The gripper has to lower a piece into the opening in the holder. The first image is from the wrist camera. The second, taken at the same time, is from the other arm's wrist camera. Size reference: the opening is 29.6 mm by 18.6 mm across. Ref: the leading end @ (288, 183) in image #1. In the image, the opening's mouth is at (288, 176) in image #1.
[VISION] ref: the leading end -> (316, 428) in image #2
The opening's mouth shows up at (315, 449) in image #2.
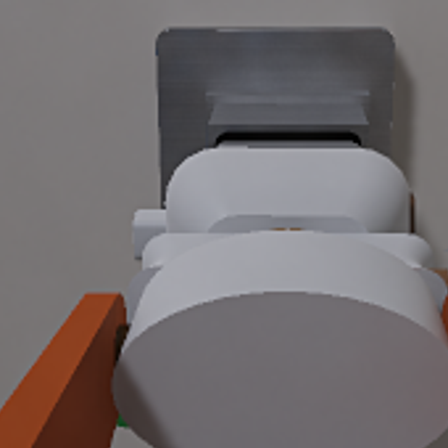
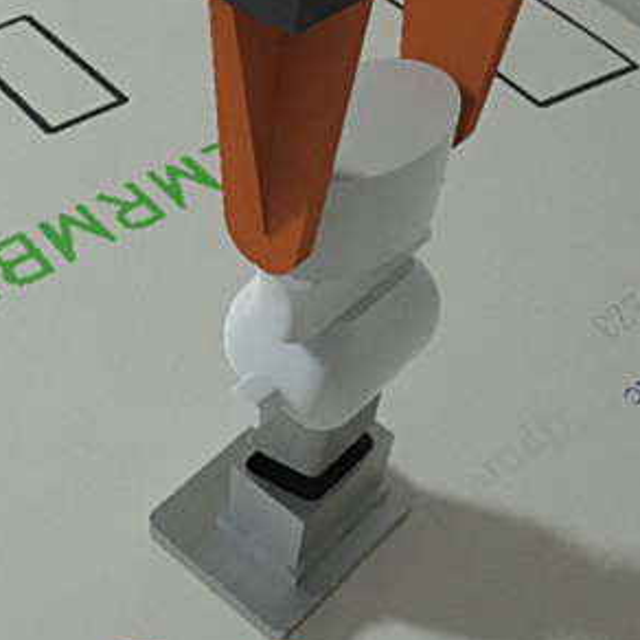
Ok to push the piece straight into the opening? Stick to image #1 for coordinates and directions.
No. Shift the piece 0.06 cm away from the viewer. Then guide it straight in.

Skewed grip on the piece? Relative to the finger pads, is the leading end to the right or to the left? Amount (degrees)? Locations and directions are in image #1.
0°
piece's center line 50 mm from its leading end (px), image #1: (287, 276)
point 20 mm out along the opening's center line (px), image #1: (288, 205)
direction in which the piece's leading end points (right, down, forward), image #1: [0.02, -0.28, 0.96]
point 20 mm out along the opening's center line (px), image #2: (324, 395)
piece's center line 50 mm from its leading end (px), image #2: (342, 268)
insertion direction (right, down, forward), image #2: [-0.01, 0.49, 0.87]
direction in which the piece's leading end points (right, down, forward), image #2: [-0.01, 0.49, 0.87]
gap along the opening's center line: 0.76 cm
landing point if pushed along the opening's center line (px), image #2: (312, 448)
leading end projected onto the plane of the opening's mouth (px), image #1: (288, 173)
